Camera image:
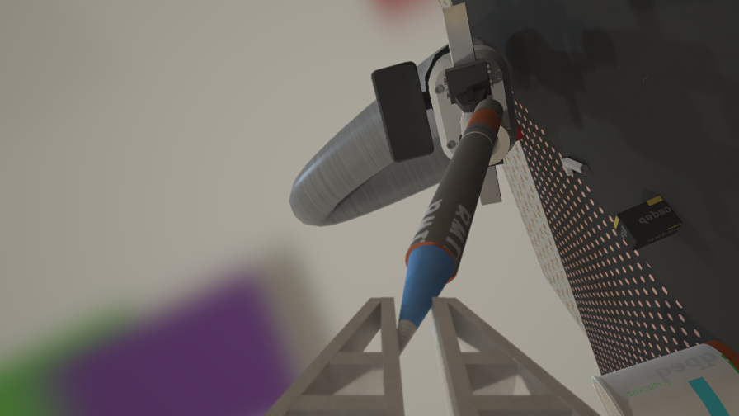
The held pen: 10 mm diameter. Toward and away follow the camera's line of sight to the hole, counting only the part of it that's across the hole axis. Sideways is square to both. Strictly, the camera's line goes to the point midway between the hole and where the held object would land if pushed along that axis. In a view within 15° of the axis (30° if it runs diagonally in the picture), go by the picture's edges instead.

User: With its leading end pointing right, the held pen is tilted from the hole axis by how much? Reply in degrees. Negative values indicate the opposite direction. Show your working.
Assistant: Leading end at (489, 111)
50 mm back along its center line: (467, 168)
If it were straight, that would be at (504, 160)
The difference has a component of 38.2 px left
At about 3.97 px/mm, that's 38.2 / 3.97 = 9.6 mm
Its rear end leans asin(9.6 / 50) = 11° that way, so its leading end points right
Answer: 11
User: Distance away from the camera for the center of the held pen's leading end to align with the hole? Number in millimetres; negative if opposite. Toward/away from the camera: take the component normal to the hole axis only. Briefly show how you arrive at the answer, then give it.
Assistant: Leading end at (489, 111), hole at (486, 144)
Gap along the axis ≈ 29.8 mm
Pushed straight in, it lands at (483, 93)
Its miss has a component of 49.1 px toward the camera
Scale that way ≈ 2.24 px/mm
Offset = 49.1 / 2.24 = 21.9 mm
Answer: 21.9
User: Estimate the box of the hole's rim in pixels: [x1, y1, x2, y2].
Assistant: [472, 131, 500, 156]
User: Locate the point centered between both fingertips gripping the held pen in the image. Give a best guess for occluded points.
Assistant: (412, 311)
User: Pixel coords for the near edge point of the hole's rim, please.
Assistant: (483, 132)
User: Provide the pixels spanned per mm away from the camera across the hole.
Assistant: 2.1
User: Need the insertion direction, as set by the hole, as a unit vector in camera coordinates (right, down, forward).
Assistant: [0.16, -0.45, 0.88]
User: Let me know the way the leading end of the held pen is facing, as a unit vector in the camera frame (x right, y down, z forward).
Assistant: [0.34, -0.48, 0.81]
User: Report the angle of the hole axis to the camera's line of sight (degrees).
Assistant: 19
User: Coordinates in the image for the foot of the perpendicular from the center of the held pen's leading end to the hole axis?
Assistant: (492, 169)
